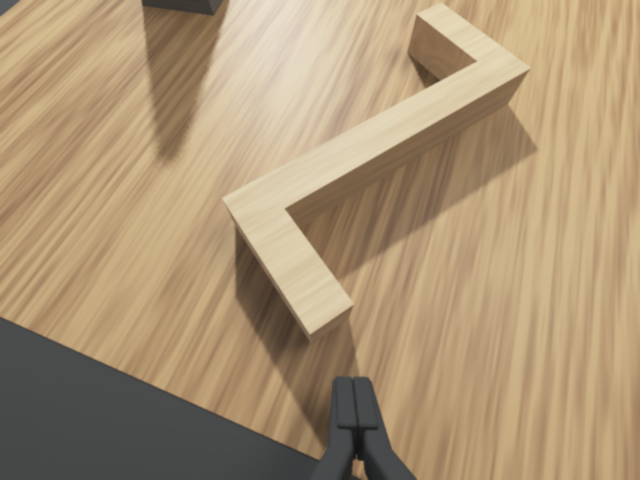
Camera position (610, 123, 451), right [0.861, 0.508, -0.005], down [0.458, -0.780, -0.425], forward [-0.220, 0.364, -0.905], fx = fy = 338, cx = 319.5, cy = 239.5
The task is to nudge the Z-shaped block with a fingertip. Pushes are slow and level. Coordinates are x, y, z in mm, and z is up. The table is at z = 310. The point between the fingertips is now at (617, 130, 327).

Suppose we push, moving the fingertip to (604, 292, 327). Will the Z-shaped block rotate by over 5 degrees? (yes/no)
yes

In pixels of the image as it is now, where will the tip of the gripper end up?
(476, 82)

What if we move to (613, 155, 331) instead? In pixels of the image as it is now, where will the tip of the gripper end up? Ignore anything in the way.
(374, 318)
